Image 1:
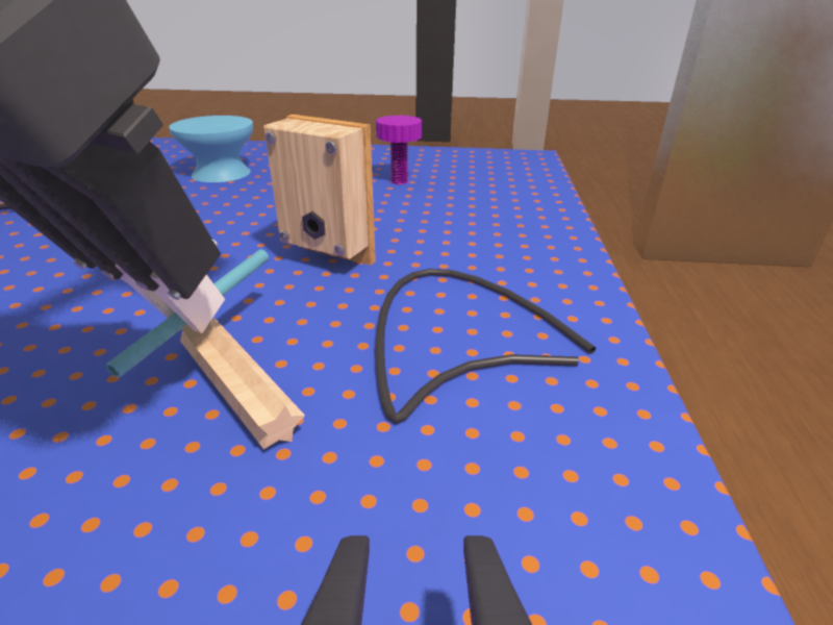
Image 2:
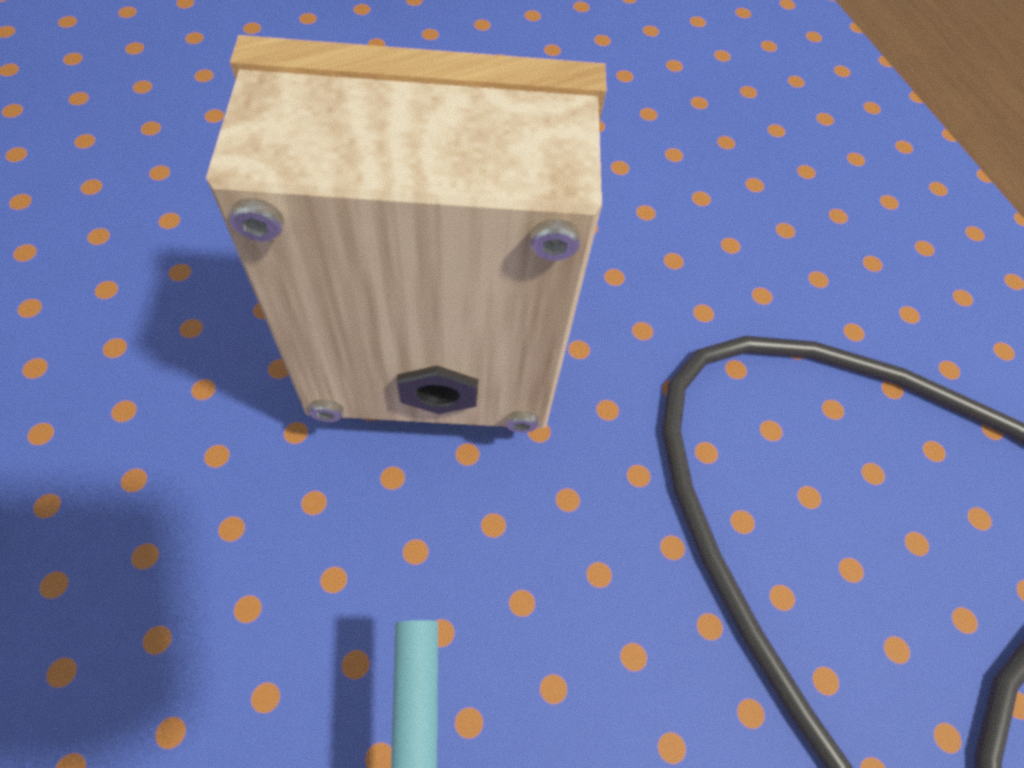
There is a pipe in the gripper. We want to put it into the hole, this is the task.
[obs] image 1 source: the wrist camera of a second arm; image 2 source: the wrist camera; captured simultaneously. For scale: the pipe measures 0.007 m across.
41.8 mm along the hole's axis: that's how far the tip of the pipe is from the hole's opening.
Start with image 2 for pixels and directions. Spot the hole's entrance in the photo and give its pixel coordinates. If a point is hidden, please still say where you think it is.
[437, 395]
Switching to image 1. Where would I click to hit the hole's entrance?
[312, 226]
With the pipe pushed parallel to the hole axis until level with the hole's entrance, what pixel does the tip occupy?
[312, 227]
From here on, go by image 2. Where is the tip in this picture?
[416, 622]
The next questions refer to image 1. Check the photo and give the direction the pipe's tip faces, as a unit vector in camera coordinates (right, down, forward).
[0.40, -0.55, 0.73]
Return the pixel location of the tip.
[263, 255]
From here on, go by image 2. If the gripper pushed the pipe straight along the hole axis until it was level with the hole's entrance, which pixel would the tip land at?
[437, 397]
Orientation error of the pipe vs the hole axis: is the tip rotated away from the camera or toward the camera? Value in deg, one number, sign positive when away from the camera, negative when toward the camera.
-4
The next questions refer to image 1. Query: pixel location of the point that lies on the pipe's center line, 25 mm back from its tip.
[231, 280]
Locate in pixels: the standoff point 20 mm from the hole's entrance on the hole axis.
[290, 238]
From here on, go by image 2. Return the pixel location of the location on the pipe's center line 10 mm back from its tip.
[415, 688]
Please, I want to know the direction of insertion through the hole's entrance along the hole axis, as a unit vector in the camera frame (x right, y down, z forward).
[0.03, -0.88, 0.47]
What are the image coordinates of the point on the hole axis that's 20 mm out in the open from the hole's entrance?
[428, 495]
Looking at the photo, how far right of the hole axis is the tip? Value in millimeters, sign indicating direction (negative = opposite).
-0.1
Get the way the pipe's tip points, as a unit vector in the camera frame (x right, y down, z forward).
[-0.03, -0.92, 0.40]
